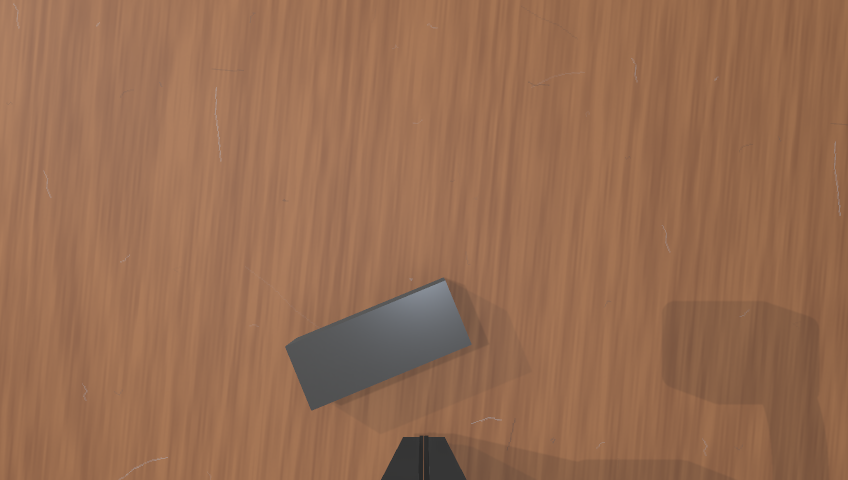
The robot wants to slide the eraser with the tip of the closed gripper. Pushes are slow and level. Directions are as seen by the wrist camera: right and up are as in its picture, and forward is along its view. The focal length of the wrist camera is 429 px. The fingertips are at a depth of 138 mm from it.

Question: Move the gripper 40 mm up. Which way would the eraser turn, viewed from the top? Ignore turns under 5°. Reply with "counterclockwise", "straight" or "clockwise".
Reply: counterclockwise

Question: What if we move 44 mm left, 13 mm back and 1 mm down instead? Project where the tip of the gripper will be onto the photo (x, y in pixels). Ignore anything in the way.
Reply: (273, 469)
